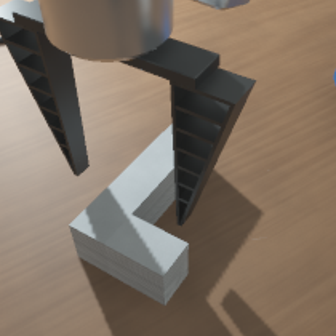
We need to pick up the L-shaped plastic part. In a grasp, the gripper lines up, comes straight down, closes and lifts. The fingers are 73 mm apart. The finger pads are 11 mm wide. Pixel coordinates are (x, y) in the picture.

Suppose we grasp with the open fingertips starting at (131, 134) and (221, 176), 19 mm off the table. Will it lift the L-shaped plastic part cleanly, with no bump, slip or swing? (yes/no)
yes
